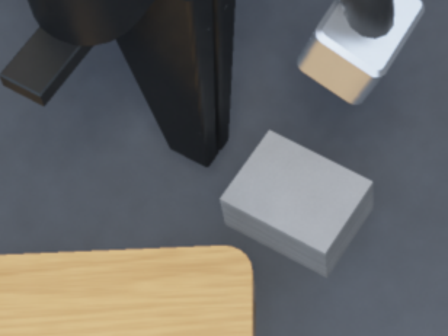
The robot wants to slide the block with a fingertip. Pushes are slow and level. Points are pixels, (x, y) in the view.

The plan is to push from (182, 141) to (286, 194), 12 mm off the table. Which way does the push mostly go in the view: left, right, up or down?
right

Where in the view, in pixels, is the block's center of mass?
(298, 203)

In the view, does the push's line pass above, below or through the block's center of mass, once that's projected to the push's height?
Through it

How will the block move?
It slides along with almost no turn.
